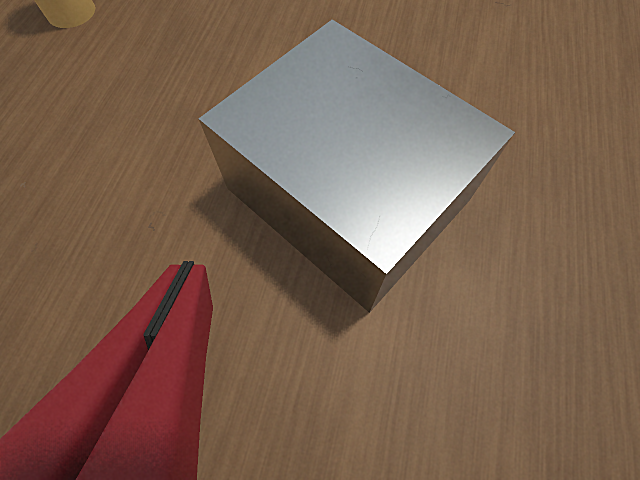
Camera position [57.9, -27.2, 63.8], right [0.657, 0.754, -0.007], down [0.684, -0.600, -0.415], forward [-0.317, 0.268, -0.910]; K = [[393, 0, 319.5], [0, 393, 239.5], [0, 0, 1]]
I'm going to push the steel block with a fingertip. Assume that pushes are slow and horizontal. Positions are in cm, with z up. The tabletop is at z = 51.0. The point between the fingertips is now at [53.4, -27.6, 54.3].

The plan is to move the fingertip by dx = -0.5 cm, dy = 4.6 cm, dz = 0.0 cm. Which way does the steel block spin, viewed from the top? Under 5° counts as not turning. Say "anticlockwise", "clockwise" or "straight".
straight

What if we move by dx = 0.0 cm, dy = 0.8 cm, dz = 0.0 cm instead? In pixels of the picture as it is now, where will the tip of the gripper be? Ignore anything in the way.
[220, 263]

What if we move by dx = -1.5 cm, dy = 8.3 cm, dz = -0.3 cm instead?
[381, 95]

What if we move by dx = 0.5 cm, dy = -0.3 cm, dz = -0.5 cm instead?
[199, 311]

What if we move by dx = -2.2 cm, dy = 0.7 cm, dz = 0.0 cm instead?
[169, 210]
